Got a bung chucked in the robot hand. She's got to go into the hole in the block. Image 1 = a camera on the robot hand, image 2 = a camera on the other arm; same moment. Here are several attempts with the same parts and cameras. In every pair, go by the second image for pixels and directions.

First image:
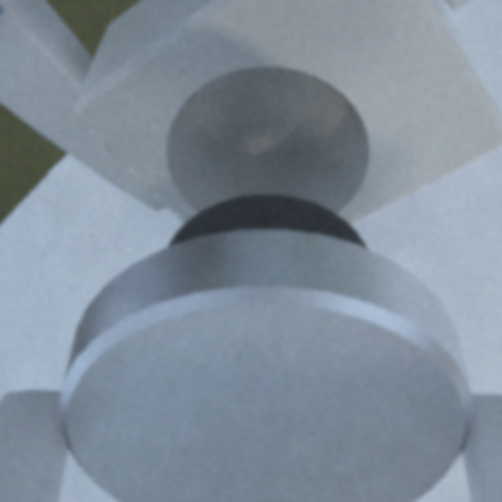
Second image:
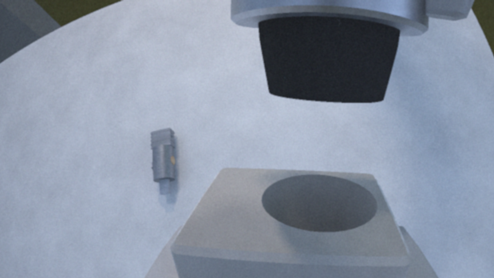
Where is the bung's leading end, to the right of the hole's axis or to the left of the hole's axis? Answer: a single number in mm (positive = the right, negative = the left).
0.0
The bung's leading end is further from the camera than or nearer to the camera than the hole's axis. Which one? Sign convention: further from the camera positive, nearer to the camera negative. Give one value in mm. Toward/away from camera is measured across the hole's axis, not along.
0.0
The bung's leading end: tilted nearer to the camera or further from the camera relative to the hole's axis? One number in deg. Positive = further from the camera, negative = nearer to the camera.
0
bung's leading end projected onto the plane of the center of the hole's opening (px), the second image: [319, 198]

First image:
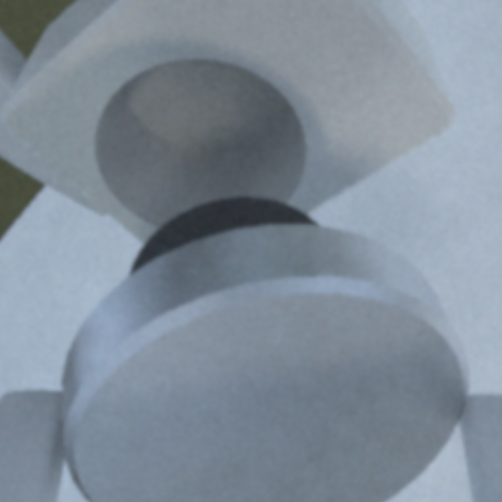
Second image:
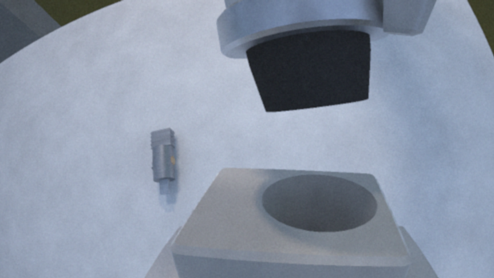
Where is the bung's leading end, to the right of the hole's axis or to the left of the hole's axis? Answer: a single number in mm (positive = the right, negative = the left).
-2.2
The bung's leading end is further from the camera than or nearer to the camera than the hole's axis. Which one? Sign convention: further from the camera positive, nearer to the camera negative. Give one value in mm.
6.4
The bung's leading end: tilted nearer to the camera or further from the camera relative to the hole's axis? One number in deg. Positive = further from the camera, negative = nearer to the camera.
-6
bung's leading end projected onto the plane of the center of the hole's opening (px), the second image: [312, 186]

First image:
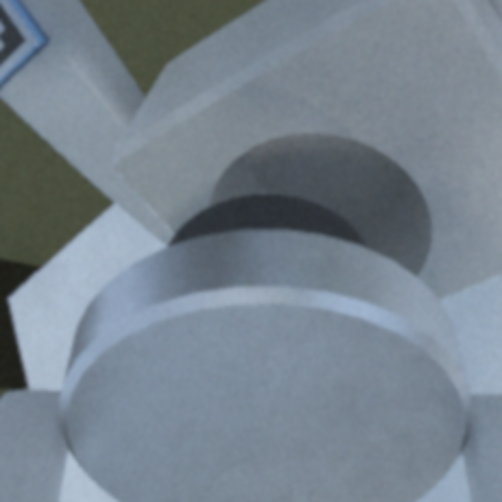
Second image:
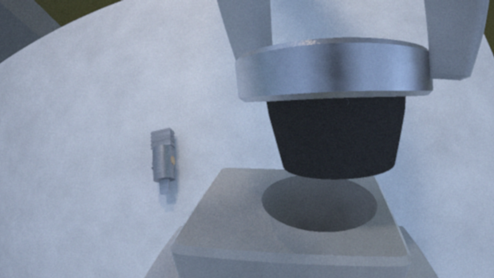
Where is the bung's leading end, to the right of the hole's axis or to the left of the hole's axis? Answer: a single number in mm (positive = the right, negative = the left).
3.9
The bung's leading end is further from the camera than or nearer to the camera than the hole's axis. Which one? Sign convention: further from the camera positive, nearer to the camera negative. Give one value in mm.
-3.5
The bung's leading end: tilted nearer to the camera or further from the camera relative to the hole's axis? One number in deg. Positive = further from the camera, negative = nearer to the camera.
-6
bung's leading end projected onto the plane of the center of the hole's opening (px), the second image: [334, 206]

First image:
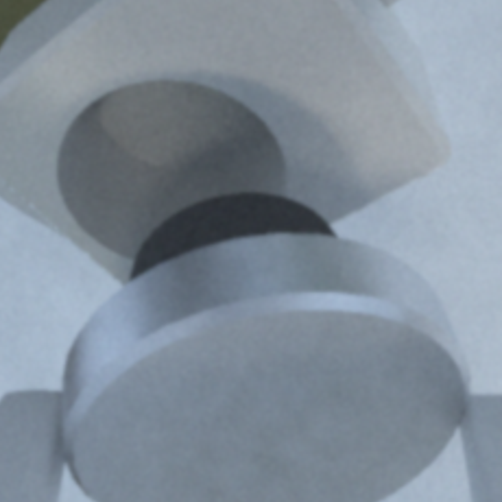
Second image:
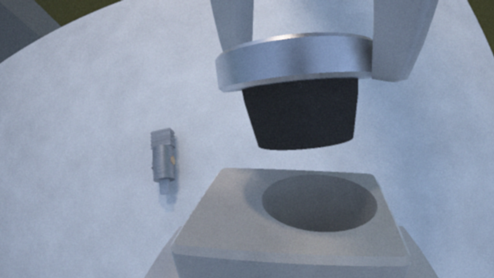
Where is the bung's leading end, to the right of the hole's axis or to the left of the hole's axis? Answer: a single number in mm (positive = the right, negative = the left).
-4.7
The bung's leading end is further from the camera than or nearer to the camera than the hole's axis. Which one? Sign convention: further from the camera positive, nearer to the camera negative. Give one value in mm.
9.2
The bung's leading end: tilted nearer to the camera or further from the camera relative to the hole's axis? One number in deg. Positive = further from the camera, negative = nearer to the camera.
-7
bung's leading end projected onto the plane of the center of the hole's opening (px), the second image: [303, 182]

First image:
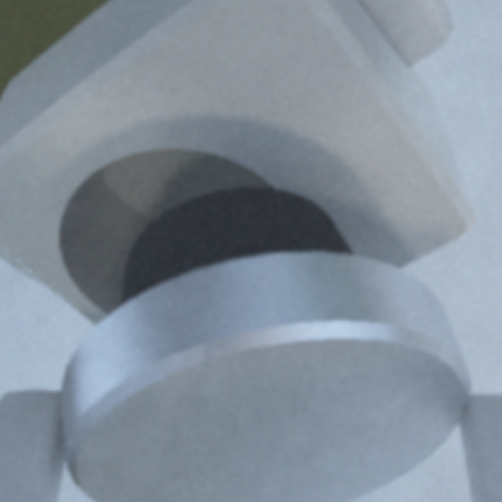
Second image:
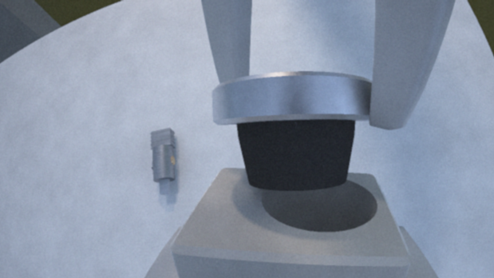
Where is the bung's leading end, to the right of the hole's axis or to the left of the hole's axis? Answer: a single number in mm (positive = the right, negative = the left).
-6.2
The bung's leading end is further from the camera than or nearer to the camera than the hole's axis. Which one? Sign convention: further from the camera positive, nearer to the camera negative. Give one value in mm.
3.3
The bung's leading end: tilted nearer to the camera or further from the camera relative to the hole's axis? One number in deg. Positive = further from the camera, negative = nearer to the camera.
-14
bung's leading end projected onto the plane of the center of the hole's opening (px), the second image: [297, 191]
